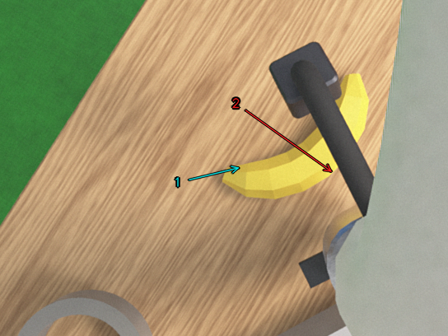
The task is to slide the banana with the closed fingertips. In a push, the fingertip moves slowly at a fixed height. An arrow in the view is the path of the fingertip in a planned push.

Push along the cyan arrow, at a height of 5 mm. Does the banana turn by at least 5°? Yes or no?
No
